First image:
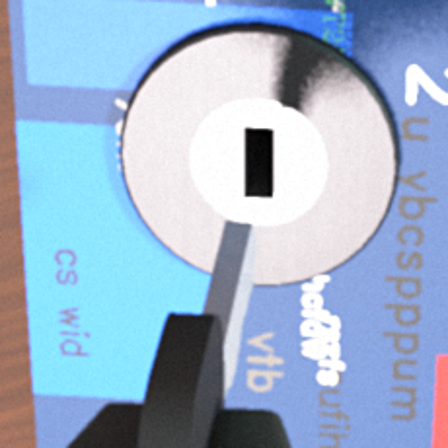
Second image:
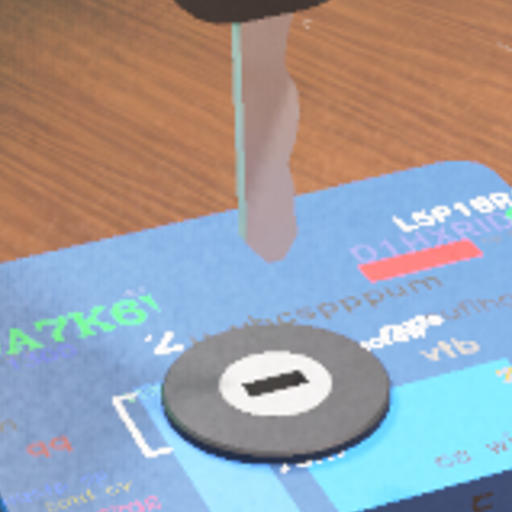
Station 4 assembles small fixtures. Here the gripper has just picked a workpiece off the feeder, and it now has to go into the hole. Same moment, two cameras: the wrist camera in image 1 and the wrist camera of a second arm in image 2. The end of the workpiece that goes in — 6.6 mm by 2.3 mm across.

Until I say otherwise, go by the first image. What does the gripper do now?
It's lined up and straight, so slide it straight in.
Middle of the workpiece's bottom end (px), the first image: (242, 240)
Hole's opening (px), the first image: (258, 162)
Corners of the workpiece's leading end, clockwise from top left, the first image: (229, 229), (256, 231), (256, 252), (229, 250)
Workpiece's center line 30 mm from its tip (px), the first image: (201, 415)
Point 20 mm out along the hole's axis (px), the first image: (236, 256)
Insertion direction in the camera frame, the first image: [0.00, -0.53, 0.85]
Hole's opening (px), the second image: (275, 383)
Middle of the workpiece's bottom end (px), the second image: (271, 256)
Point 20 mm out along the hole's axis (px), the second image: (271, 232)
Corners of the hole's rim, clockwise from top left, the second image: (240, 384), (299, 369), (310, 383), (250, 398)
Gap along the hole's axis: 16.8 mm
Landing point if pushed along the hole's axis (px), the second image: (274, 382)
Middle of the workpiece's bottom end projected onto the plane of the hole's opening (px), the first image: (261, 163)
